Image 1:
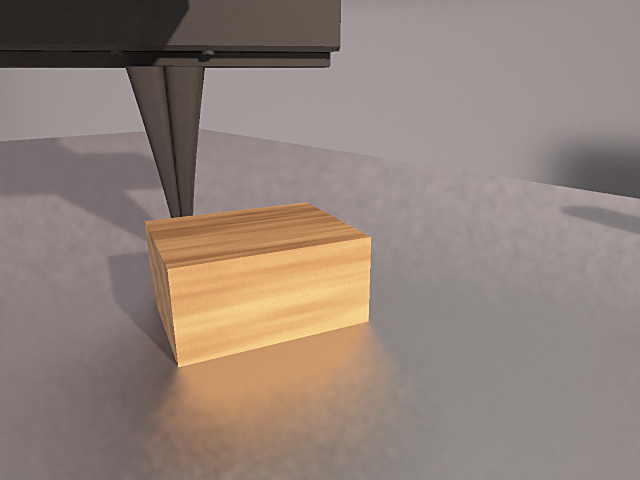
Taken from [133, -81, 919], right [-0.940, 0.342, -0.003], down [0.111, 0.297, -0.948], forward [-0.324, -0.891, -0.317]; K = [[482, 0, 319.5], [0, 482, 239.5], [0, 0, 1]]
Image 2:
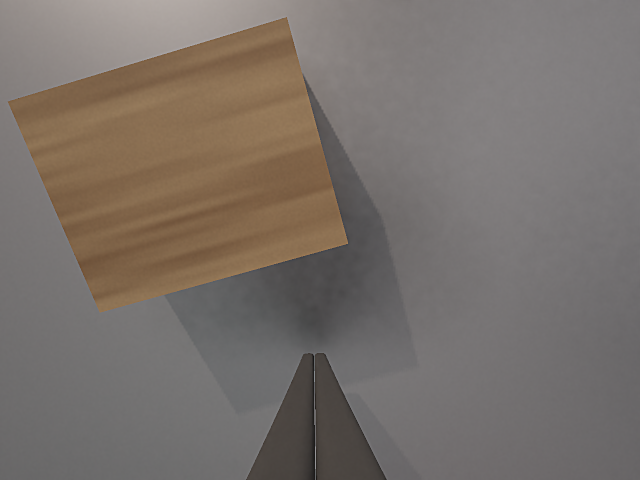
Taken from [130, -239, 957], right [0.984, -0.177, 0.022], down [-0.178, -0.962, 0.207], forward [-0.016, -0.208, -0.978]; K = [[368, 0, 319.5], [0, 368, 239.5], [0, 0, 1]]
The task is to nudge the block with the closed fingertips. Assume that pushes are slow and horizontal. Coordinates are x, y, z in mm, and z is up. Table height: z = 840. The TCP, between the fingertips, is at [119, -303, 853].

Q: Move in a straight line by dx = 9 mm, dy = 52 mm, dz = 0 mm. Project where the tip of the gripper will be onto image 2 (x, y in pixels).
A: [312, 203]

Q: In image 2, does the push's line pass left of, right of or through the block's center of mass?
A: Right of it

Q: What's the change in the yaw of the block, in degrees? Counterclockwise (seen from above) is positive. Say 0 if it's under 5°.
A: 24

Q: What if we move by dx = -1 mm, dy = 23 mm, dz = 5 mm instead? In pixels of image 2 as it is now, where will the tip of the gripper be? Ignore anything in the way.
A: [296, 310]

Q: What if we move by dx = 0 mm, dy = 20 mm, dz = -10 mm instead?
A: [303, 298]
